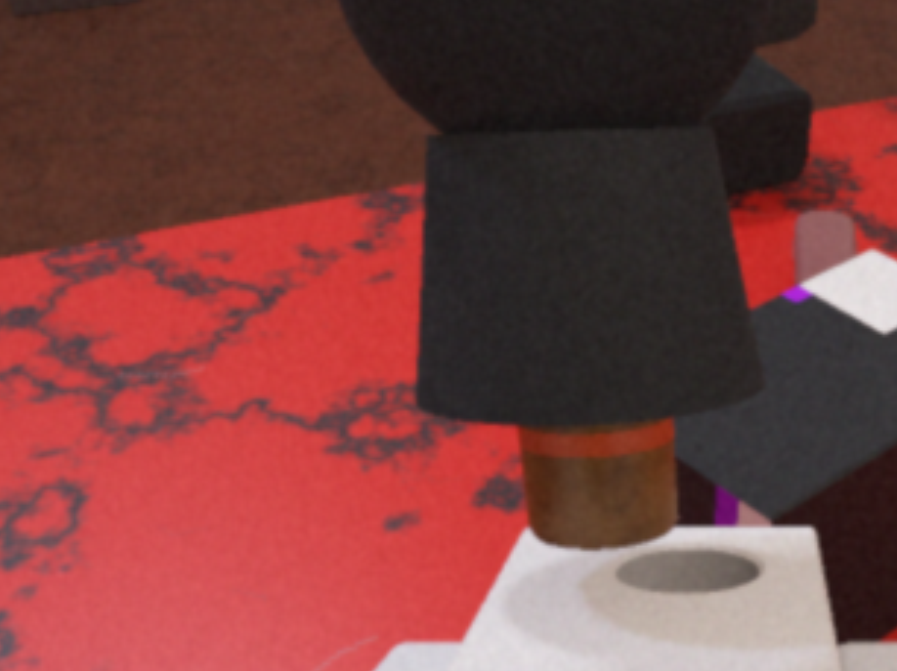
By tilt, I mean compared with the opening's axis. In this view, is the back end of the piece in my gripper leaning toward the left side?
Yes
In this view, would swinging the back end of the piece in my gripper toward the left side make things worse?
Yes
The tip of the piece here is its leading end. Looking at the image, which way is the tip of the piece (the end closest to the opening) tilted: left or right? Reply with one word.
right
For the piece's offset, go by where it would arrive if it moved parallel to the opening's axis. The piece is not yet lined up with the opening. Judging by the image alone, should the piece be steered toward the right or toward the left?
Toward the right
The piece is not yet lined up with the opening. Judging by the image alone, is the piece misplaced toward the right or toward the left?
Toward the left
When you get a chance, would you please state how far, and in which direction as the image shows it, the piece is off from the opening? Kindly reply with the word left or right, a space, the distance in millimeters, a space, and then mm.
left 7.6 mm
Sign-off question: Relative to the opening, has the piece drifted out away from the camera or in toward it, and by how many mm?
In toward the camera, 4.0 mm
